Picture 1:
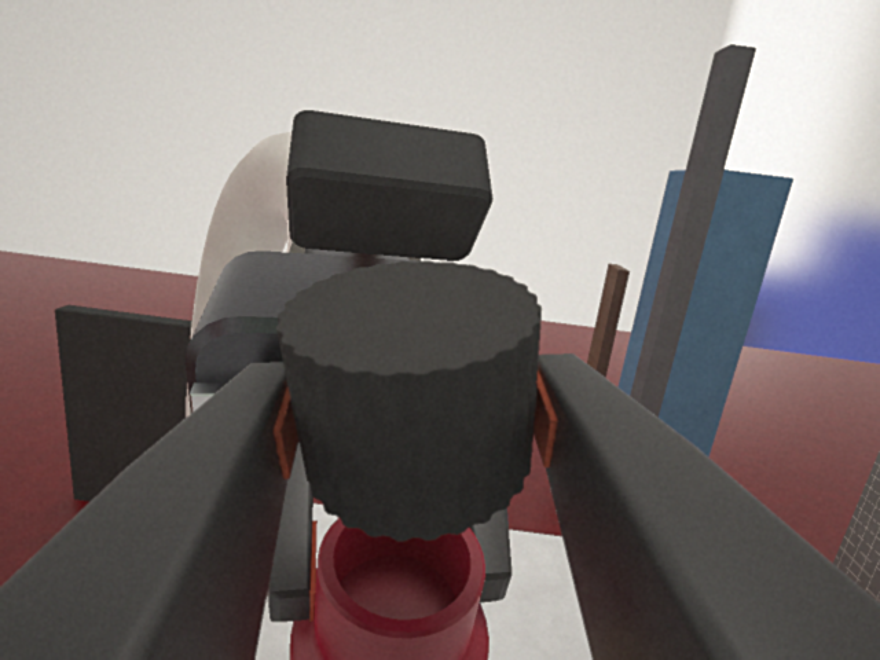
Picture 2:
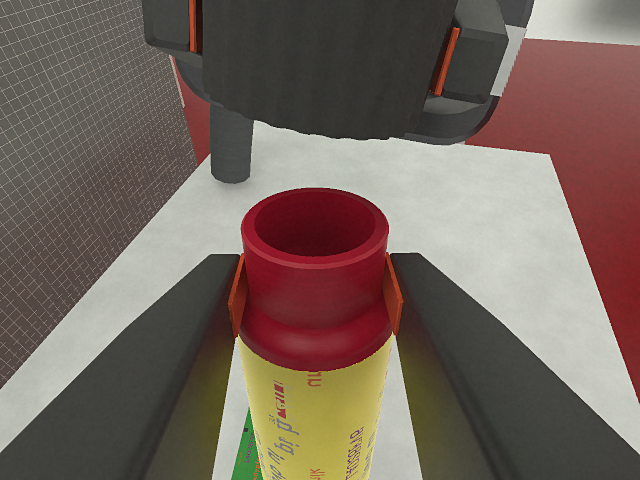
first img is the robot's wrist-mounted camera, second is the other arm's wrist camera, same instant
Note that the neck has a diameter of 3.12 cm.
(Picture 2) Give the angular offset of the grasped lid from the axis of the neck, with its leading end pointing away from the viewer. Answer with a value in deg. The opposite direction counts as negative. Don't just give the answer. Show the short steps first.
Leading end at (313, 99)
10 mm back along its center line: (323, 34)
If it were straight, that would be at (313, 33)
The difference has a component of 0.0 px away from the viewer
At about 0.78 px/mm, that's 0.0 / 0.78 = 0.0 mm
Its back end leans asin(0.0 / 10) = 0° that way
=> 0
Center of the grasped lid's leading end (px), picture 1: (419, 449)
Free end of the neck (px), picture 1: (403, 554)
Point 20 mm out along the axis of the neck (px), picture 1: (415, 471)
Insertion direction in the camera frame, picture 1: [-0.14, 0.89, 0.43]
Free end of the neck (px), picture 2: (315, 219)
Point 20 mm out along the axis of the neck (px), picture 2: (314, 125)
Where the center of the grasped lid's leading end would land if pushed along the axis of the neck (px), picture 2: (314, 219)
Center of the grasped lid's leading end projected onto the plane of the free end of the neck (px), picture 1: (404, 554)

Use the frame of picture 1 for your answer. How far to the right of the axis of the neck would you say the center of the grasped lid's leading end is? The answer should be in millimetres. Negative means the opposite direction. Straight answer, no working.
0.2
